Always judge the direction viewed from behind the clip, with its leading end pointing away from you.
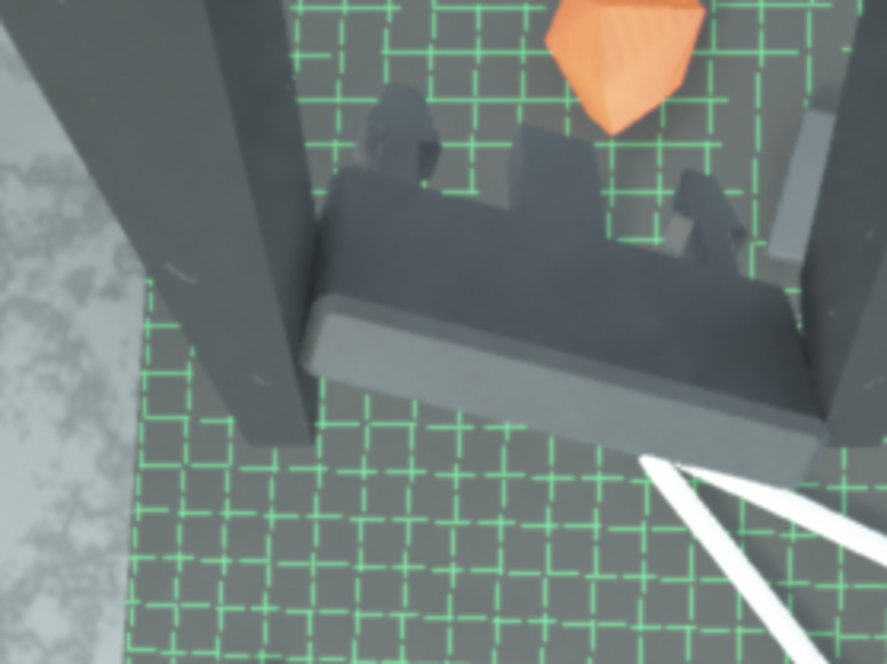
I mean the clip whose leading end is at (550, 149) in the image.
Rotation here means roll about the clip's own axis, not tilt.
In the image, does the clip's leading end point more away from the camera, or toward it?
Away
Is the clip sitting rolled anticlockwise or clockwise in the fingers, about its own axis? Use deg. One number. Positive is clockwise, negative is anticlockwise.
18
